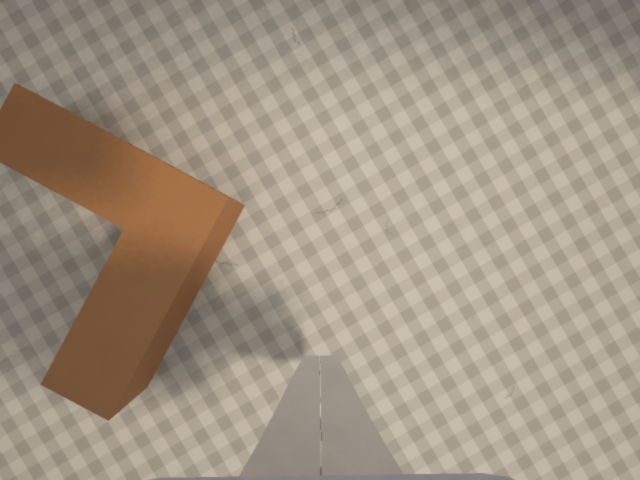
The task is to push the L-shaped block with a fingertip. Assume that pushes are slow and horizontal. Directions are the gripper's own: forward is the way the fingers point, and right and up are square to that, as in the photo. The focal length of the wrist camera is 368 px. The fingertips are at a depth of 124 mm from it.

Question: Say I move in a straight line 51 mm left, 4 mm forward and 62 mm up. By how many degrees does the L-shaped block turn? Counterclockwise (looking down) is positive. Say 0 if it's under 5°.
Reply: 28

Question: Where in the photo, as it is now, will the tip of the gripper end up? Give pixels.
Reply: [166, 188]
